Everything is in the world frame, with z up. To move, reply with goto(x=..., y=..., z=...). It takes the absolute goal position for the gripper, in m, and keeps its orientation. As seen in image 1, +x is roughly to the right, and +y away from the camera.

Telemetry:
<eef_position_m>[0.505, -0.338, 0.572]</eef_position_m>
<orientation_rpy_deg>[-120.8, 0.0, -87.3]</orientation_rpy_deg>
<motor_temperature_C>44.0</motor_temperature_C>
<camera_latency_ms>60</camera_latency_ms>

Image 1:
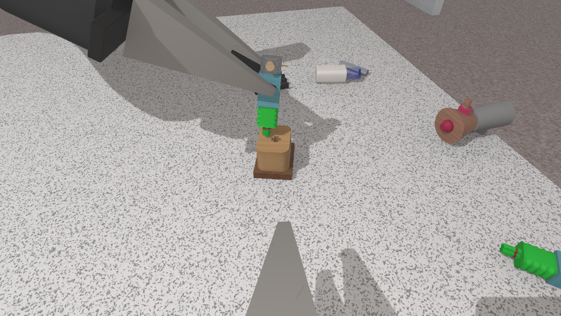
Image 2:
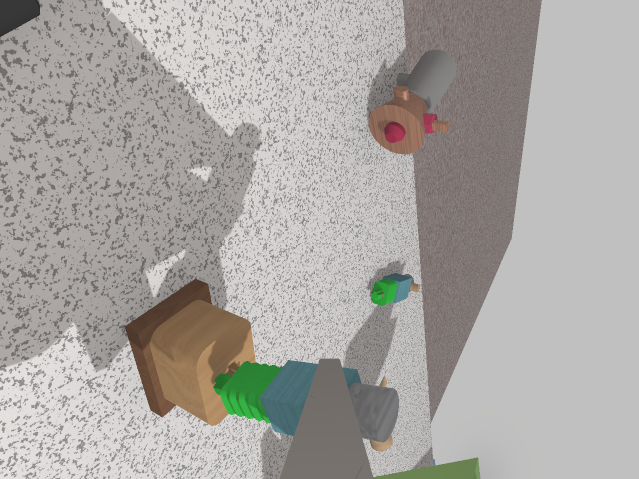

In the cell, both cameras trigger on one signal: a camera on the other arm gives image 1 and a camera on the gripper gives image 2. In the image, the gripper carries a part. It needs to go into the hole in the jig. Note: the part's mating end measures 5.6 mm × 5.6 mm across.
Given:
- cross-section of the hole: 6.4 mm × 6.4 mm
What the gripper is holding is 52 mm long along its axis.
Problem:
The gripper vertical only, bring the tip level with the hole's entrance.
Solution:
goto(x=0.505, y=-0.338, z=0.571)

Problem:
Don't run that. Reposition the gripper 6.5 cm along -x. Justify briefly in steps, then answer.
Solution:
Now at [0.505, -0.338, 0.572]
Move by [-0.065, 0.000, 0.000]
x: 0.505 - 0.065 = 0.440
y: -0.338 + 0.000 = -0.338
z: 0.572 + 0.000 = 0.572
=> goto(x=0.440, y=-0.338, z=0.572)
